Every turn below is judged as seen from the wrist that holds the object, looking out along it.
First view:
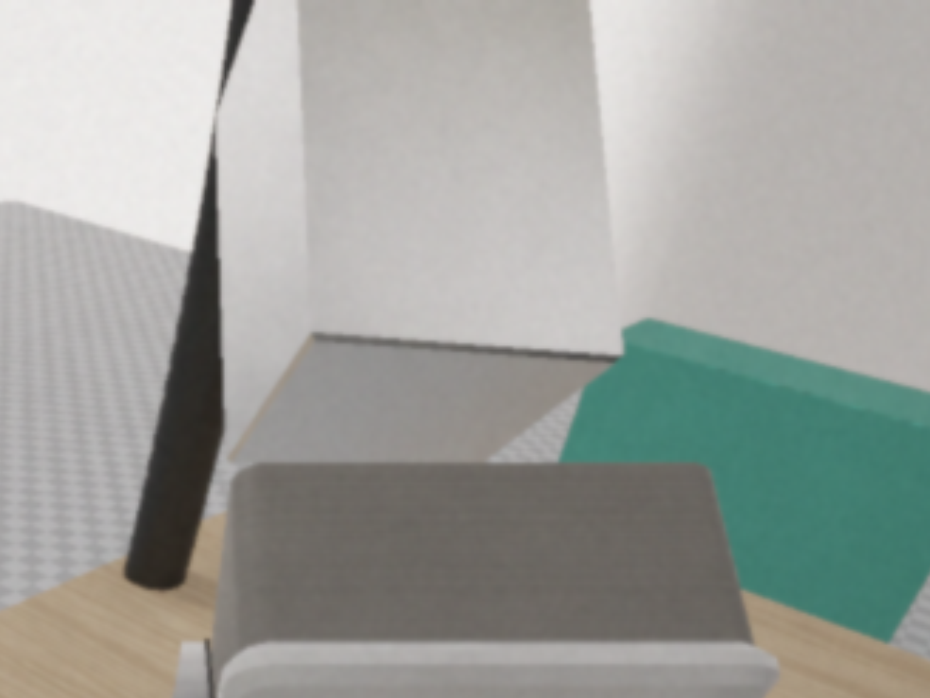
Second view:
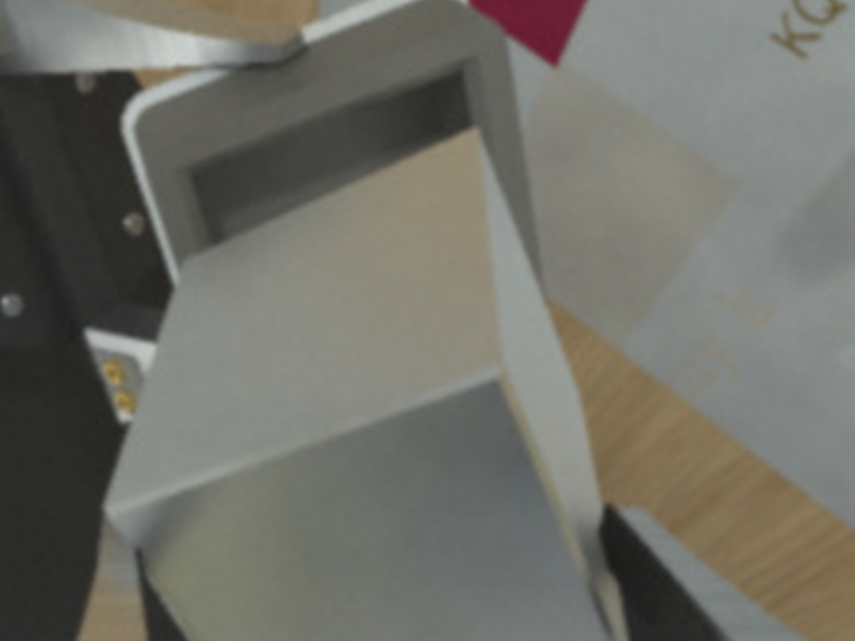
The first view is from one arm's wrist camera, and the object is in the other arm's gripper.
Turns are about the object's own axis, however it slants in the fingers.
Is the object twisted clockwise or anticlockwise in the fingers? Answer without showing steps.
Anticlockwise

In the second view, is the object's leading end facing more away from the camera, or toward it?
Away

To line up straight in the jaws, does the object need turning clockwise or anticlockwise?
Clockwise
